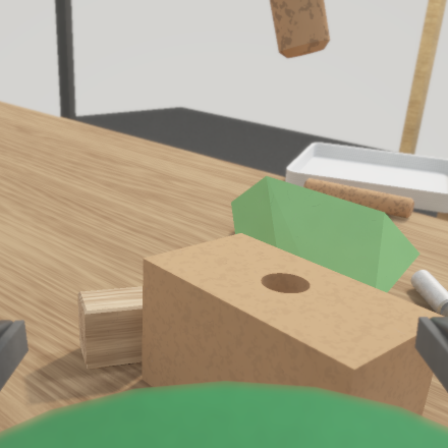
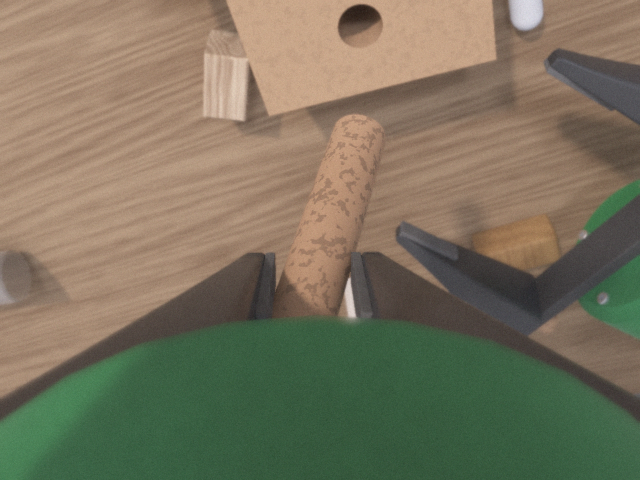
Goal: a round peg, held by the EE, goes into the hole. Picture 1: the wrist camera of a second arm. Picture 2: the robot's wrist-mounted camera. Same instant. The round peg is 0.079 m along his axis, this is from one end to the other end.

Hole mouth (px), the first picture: (285, 282)
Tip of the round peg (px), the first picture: (305, 53)
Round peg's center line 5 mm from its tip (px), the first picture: (302, 33)
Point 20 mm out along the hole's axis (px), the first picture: (293, 221)
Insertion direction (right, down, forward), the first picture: [-0.07, 0.89, 0.44]
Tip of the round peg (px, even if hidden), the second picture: (361, 130)
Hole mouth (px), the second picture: (360, 26)
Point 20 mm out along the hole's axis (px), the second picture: (364, 52)
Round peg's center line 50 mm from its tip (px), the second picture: (311, 289)
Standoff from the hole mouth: 65.5 mm
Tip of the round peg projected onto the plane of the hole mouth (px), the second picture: (348, 26)
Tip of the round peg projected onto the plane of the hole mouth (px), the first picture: (278, 277)

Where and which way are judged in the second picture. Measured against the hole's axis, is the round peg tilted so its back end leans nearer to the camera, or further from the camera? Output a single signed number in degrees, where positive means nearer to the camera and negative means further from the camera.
-8

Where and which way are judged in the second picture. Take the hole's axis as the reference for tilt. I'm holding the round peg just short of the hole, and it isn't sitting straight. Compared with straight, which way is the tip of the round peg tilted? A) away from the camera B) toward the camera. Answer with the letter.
B

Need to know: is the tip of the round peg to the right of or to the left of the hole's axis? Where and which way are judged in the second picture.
Left

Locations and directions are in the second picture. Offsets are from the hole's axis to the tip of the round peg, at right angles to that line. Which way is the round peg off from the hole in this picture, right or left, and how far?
Left, 4.0 mm

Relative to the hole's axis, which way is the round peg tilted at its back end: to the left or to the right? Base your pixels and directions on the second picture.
Left

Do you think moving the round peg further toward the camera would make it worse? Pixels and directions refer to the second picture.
Yes

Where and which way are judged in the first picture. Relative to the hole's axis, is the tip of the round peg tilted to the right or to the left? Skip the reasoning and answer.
Right
